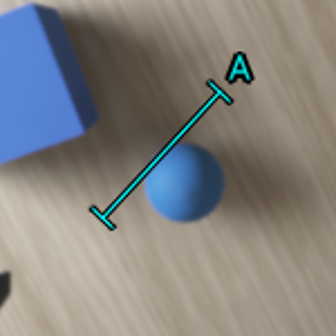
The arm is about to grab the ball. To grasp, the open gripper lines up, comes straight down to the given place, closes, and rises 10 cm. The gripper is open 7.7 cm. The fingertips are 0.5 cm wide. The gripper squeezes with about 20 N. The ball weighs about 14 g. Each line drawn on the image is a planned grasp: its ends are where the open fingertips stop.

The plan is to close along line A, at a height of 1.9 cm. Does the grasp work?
No
